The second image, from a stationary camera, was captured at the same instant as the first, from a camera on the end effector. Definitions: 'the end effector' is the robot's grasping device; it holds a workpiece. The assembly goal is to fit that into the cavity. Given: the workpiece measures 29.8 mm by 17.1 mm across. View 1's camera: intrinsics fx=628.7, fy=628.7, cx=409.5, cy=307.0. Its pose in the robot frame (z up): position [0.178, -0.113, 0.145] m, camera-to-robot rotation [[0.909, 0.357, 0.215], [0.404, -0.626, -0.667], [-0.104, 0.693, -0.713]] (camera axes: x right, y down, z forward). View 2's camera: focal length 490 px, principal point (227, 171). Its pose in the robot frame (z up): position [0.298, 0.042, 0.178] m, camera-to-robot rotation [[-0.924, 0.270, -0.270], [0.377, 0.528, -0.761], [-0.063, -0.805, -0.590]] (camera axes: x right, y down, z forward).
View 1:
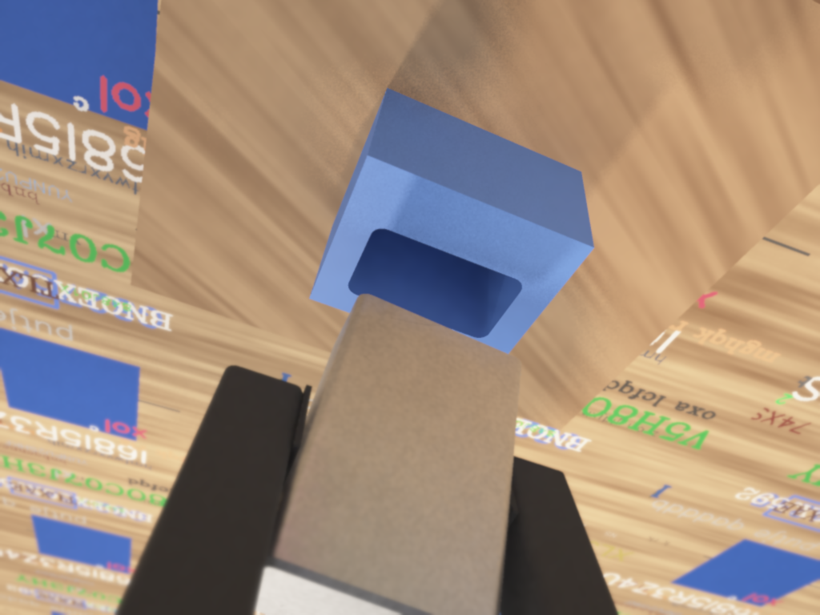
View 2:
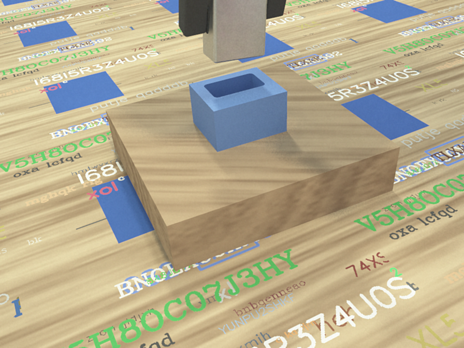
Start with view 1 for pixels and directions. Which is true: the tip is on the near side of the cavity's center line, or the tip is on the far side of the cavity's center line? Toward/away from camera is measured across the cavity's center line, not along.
Near side
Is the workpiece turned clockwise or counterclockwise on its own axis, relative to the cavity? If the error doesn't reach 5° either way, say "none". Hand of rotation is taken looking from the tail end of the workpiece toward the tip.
none
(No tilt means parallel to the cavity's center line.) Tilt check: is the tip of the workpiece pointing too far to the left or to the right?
right
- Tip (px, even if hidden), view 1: (425, 352)
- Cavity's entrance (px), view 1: (433, 287)
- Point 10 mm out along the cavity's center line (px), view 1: (429, 323)
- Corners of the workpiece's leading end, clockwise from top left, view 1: (365, 292), (519, 358), (478, 405), (338, 346)
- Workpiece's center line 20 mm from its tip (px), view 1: (402, 449)
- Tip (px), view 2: (233, 54)
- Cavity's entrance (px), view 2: (234, 85)
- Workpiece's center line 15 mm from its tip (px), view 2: (234, 26)
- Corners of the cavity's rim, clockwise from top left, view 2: (202, 85), (251, 72), (266, 84), (215, 98)
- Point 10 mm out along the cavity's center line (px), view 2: (233, 68)
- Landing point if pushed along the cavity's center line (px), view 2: (235, 85)
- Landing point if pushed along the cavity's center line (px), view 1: (433, 283)
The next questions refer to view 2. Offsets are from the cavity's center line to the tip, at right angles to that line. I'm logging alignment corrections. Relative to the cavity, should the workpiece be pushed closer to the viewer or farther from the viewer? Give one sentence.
It should be pushed farther from the viewer.
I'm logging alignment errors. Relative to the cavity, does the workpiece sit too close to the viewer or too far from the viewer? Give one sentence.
It sits too close to the viewer.
